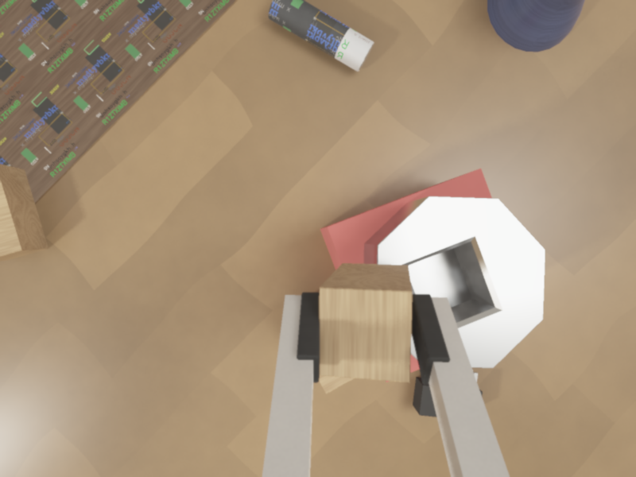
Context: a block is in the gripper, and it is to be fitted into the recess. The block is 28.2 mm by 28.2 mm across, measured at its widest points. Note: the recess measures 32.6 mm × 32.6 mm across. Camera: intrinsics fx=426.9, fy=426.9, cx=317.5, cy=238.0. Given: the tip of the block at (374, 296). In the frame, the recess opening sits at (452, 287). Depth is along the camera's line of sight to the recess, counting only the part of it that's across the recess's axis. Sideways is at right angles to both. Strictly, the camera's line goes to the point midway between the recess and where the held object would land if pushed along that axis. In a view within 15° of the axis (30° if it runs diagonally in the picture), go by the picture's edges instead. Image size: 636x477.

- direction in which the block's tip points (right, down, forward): [0.19, -0.08, 0.98]

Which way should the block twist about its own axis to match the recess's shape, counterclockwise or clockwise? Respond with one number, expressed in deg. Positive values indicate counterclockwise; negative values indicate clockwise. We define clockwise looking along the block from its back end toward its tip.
+21.4

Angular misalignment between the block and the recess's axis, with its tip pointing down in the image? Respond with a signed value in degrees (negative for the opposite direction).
-9.7

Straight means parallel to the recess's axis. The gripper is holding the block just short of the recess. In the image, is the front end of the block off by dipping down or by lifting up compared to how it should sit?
up
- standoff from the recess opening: 0.66 cm
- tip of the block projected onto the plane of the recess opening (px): (371, 294)
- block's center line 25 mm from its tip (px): (370, 310)

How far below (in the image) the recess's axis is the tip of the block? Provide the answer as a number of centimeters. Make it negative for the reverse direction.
+1.83

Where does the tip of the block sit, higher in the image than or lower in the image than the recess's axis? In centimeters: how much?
1.83 cm lower

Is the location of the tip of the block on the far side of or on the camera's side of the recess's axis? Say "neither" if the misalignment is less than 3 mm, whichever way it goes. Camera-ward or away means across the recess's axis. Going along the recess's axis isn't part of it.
camera's side

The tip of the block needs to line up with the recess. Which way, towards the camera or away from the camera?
away
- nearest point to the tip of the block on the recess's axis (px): (457, 289)

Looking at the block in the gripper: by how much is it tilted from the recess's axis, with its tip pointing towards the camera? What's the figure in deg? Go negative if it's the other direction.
-10.6

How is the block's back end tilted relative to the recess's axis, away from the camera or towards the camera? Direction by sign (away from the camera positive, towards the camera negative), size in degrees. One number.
-10.6
